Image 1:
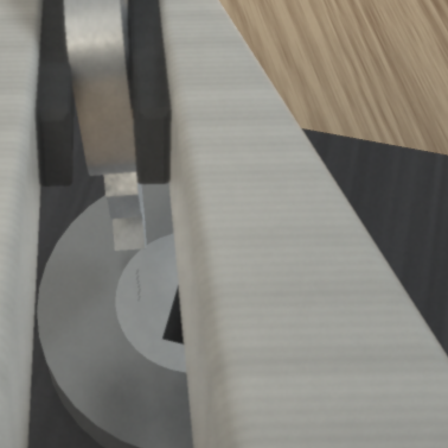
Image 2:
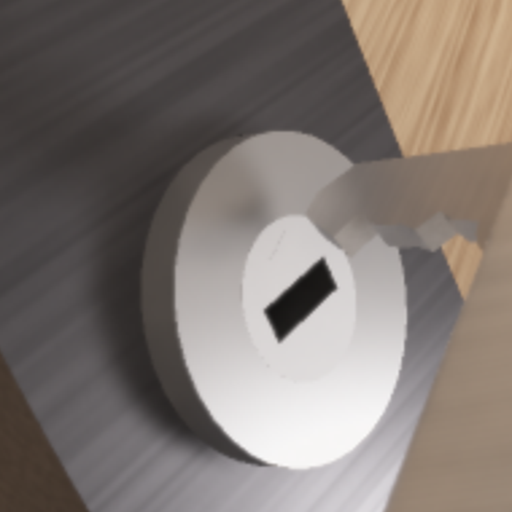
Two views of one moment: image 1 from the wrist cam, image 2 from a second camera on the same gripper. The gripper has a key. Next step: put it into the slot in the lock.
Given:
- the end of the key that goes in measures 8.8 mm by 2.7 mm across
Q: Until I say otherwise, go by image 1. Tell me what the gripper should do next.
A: Twist the key 19 degrees clockwise, as seen from its back end. Move the key 5 mm right and 5 mm to the near side. Then push it straight in.
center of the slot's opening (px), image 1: (193, 298)
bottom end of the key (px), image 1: (131, 237)
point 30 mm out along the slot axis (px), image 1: (178, 92)
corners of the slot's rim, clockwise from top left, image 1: (187, 252), (222, 259), (198, 348), (161, 339)
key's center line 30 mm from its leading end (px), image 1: (100, 19)
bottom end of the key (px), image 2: (319, 214)
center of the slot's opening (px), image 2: (301, 298)
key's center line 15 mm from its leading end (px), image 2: (461, 198)
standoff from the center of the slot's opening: 3 mm
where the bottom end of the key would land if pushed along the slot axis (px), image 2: (290, 217)
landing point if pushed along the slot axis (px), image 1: (134, 257)
